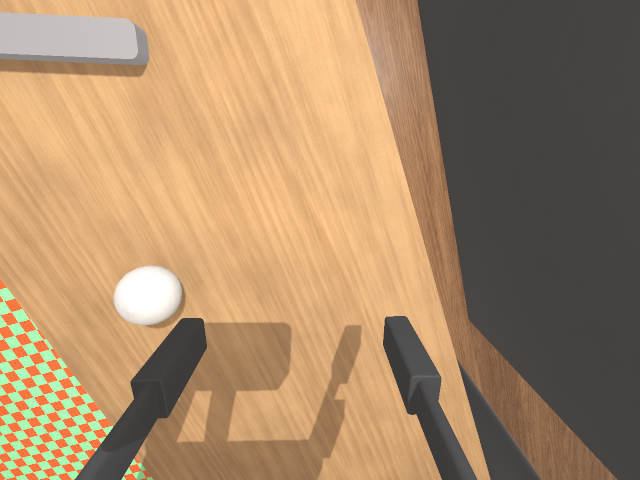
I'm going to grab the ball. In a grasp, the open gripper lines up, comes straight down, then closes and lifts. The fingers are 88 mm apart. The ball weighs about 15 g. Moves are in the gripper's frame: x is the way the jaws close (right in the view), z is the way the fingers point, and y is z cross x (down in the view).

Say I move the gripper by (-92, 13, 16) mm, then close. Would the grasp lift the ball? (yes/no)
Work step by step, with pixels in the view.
Open fingertips: (52, 338) and (212, 337)
Their height above the table: 42 mm
Way in: clear.
Between the pads: nothing. They close 7 mm short of it.
Answer: no

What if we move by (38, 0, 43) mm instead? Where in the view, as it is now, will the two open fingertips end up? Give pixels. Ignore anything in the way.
(289, 292) and (426, 291)

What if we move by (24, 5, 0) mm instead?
(254, 341) and (429, 339)

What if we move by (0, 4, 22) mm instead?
(220, 316) and (374, 314)

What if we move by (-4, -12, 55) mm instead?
(227, 267) and (359, 266)

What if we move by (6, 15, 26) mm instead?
(234, 328) and (381, 326)
